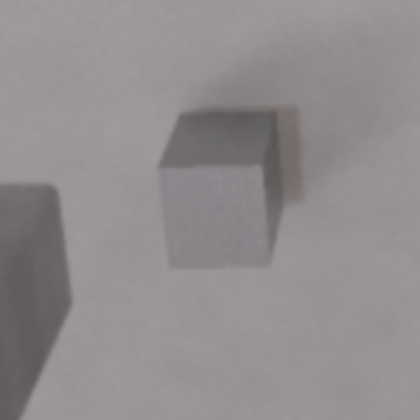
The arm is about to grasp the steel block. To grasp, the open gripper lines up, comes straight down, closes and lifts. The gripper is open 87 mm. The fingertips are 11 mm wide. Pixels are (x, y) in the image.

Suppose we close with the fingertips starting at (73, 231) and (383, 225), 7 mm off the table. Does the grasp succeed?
Yes.
